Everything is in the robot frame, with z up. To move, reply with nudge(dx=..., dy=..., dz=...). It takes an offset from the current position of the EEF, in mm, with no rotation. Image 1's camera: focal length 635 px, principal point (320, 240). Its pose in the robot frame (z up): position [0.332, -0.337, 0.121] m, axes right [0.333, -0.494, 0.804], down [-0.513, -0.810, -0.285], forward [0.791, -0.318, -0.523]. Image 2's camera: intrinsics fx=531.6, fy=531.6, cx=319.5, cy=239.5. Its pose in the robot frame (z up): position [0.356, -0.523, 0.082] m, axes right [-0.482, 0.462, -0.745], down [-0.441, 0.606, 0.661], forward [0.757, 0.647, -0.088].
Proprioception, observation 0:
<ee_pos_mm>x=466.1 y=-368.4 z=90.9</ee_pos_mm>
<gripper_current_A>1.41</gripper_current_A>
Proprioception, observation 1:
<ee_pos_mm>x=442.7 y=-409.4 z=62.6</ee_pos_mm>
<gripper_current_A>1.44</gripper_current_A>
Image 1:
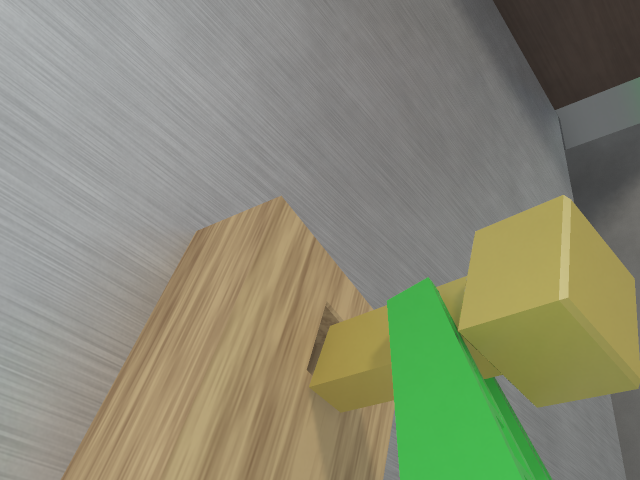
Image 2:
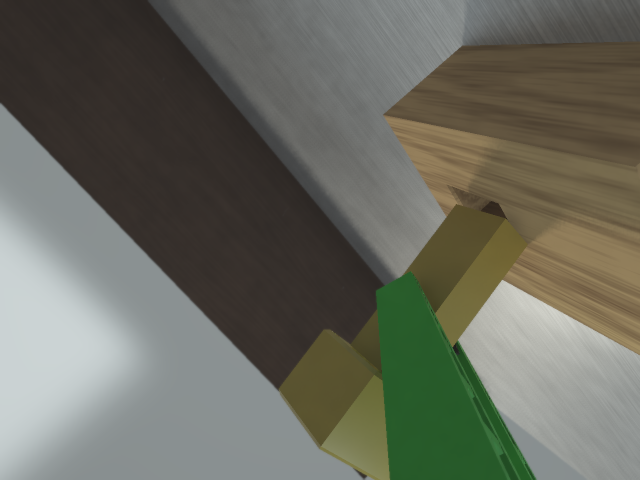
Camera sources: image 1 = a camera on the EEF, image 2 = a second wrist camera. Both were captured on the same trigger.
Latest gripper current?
1.44 A

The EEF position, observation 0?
x=466.1 y=-368.4 z=90.9
